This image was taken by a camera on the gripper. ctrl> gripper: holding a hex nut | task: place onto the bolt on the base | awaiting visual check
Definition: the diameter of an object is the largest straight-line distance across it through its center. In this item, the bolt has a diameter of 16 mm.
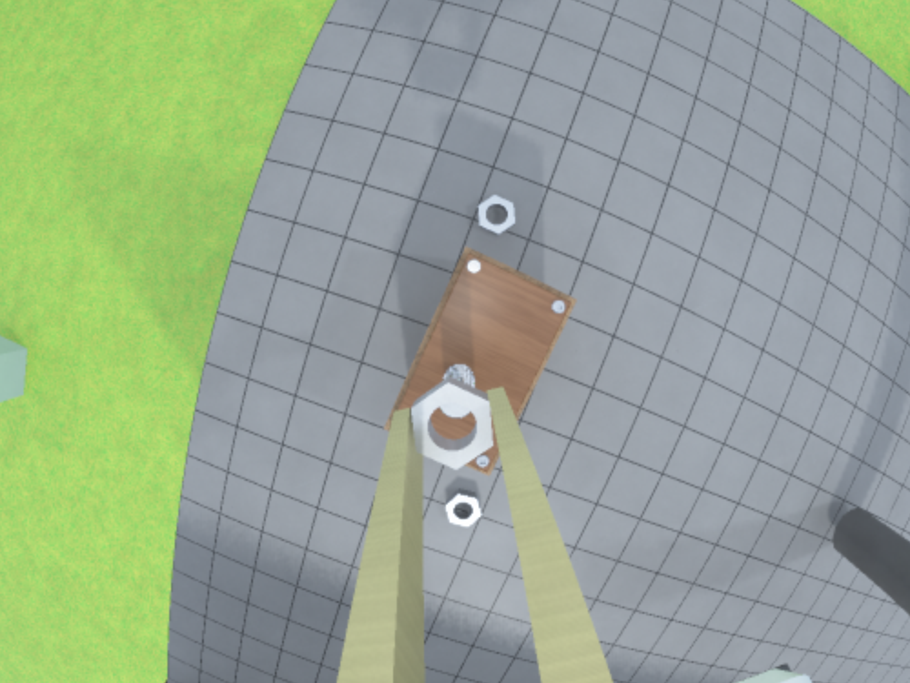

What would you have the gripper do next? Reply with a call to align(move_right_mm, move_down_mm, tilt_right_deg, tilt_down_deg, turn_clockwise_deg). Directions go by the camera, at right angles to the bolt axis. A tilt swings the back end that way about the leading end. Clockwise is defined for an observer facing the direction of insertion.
align(0.1, 0.0, 0, 0, 0)
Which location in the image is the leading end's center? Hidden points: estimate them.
(453, 417)
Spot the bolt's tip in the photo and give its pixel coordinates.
(456, 400)
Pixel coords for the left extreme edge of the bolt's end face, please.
(438, 400)
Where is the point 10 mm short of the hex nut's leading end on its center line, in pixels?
(452, 424)
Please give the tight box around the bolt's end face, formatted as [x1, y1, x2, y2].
[438, 383, 474, 417]
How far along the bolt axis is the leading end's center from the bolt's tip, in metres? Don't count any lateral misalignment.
Hard to tell when looking along the axis: about 0.0130 to 0.0350 m. A side view would help.
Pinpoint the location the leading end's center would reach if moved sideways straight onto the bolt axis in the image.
(454, 417)
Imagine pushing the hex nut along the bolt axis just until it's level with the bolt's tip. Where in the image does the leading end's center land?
(456, 400)
